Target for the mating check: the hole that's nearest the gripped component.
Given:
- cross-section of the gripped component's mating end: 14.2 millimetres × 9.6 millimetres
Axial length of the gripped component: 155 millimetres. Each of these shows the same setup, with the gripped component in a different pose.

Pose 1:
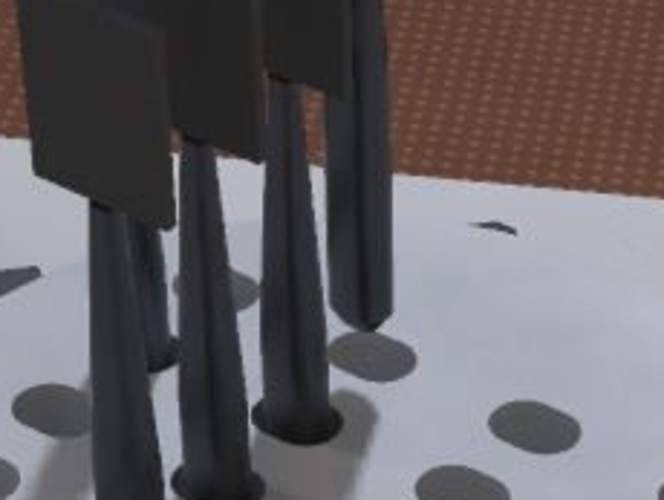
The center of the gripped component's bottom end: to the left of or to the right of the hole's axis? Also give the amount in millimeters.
2 mm left
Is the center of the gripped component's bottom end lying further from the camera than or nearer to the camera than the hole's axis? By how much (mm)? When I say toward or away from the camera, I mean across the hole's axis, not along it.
3 mm nearer
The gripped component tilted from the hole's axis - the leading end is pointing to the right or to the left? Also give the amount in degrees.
0 degrees
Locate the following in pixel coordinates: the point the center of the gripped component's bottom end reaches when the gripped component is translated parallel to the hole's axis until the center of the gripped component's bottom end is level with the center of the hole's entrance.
(362, 366)
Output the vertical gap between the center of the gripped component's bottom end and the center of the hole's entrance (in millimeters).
11

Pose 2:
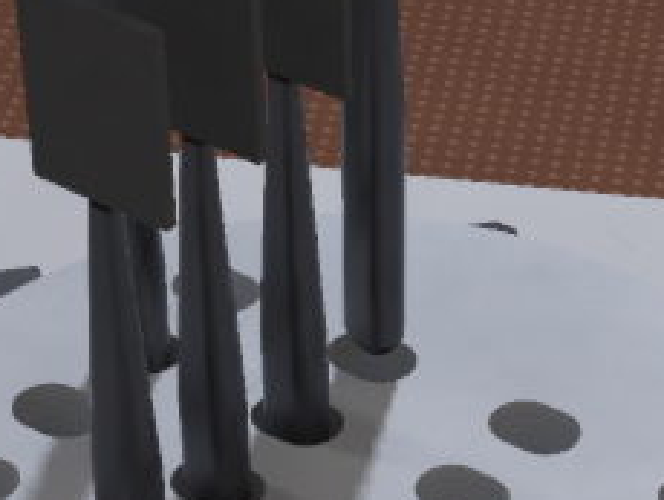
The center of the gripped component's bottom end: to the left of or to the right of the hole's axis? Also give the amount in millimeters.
0 mm
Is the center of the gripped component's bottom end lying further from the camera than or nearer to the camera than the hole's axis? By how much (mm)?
1 mm further
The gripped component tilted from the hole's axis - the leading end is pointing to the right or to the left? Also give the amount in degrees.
1 degree left
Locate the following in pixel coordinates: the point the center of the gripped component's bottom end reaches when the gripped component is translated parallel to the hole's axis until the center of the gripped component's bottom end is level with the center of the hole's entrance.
(374, 354)
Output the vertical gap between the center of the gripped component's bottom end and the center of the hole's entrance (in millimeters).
2

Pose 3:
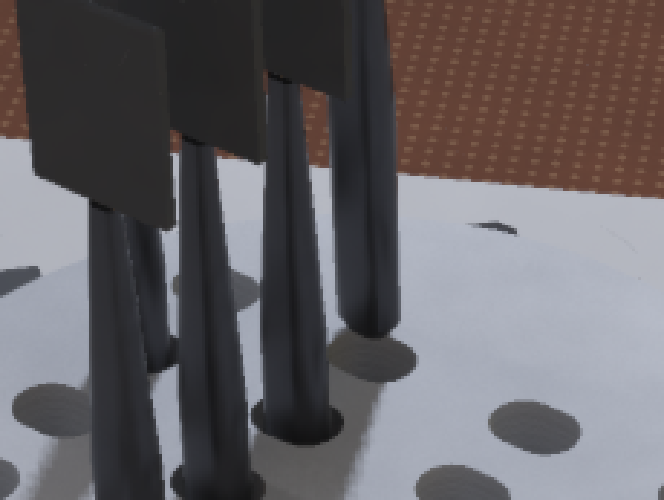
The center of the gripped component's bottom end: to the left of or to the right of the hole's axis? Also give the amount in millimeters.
0 mm
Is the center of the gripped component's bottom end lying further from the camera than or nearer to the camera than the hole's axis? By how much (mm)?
9 mm further
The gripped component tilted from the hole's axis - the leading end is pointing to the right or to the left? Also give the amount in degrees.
1 degree right
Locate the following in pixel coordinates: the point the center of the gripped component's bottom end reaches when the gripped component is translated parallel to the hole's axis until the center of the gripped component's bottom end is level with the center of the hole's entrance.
(369, 329)
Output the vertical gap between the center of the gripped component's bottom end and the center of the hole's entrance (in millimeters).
0

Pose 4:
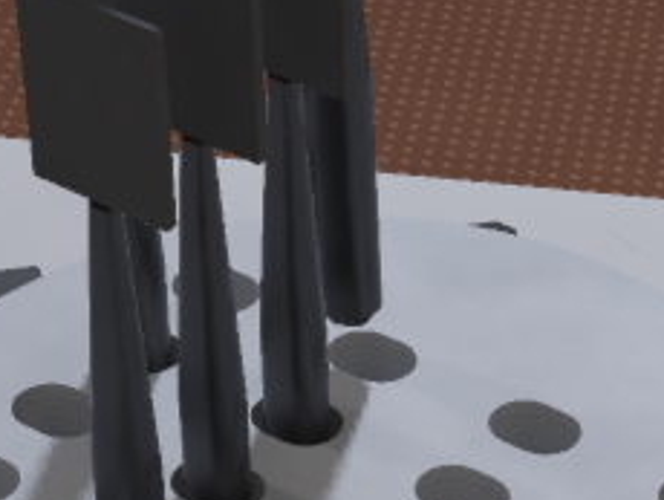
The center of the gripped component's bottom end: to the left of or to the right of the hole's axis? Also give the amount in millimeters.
4 mm left
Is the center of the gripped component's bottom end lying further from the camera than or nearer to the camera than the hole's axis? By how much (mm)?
2 mm further
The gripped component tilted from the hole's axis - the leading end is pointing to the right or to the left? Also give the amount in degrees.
1 degree right
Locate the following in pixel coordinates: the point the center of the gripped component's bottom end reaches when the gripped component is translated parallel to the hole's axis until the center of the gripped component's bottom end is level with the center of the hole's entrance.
(349, 351)
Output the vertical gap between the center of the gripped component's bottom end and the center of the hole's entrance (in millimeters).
9

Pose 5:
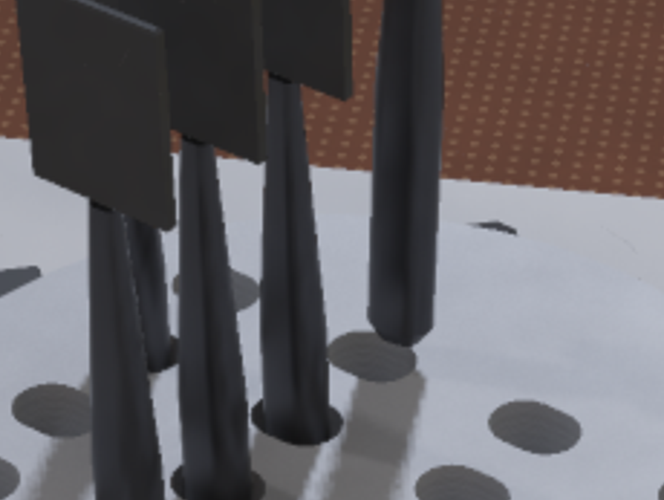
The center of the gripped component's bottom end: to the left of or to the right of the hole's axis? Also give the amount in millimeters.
6 mm right
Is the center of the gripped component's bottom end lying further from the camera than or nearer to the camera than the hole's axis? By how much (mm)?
0 mm
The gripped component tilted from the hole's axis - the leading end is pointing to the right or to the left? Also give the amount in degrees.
3 degrees left
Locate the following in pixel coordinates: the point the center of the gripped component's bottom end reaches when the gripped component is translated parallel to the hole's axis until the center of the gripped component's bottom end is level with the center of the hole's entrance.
(399, 355)
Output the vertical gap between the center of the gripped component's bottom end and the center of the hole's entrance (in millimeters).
5

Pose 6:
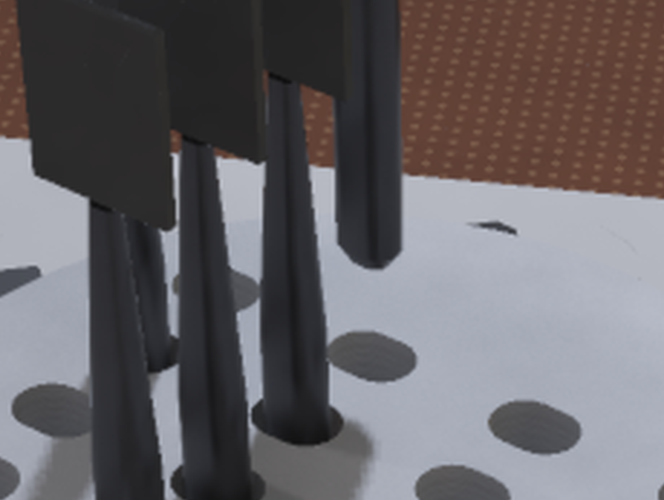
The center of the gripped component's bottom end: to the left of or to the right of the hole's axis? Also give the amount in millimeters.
0 mm
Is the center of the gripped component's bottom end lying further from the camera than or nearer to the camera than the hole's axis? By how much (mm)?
0 mm
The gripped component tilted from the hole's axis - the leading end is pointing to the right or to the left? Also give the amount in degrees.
0 degrees
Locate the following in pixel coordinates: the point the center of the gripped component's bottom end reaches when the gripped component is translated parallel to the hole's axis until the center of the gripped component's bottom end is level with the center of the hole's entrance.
(371, 356)
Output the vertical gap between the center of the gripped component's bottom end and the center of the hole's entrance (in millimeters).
24

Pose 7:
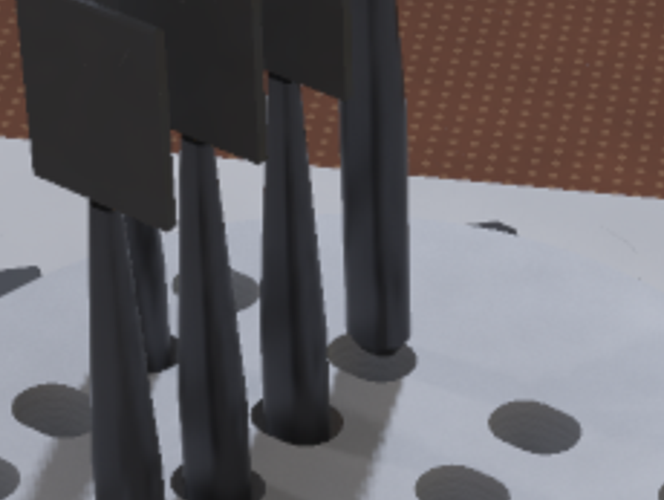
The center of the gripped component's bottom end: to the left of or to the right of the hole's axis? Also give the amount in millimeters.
1 mm right
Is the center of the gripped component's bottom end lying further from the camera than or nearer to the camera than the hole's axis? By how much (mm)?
1 mm further
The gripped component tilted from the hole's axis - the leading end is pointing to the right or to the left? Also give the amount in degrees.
0 degrees
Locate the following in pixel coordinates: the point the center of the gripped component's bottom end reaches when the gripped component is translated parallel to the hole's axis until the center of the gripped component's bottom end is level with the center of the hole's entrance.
(378, 352)
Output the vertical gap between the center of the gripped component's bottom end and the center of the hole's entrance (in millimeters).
1

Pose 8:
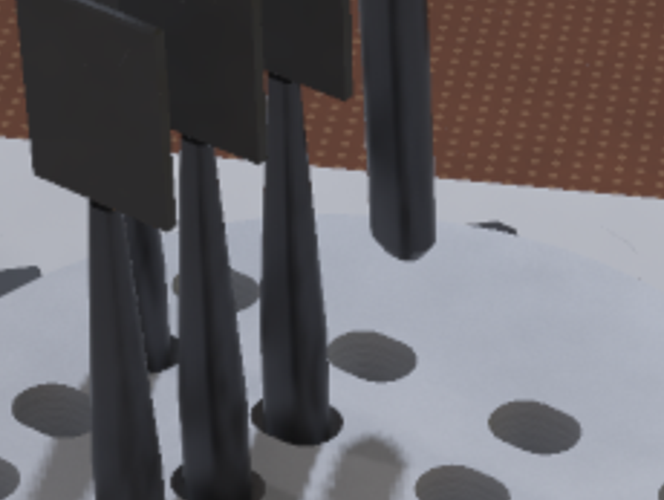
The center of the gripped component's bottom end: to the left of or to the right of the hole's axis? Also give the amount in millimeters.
7 mm right
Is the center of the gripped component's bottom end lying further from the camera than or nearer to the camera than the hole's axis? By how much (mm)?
2 mm nearer
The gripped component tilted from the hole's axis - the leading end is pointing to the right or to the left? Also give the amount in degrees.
2 degrees right
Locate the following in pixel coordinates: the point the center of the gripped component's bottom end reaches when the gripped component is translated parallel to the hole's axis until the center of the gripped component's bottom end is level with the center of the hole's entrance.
(405, 360)
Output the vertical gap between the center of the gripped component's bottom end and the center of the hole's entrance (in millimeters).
28
